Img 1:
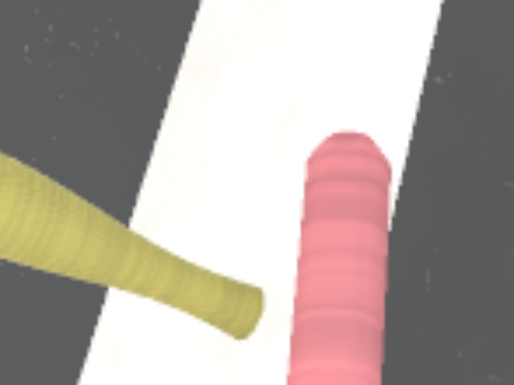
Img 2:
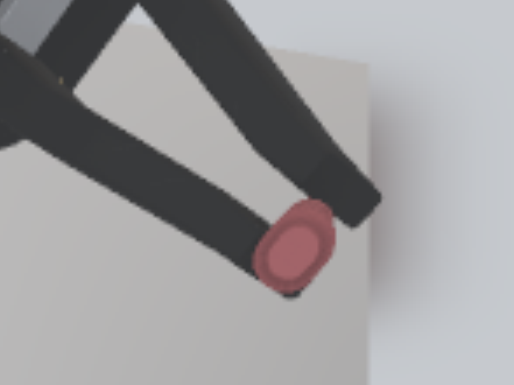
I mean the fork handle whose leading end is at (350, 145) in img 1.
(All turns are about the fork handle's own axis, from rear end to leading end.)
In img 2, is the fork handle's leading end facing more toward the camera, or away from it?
Toward
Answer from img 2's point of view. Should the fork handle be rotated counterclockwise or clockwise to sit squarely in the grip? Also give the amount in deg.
0.0°
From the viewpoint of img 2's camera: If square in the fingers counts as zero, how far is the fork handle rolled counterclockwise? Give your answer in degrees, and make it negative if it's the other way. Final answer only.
0.0
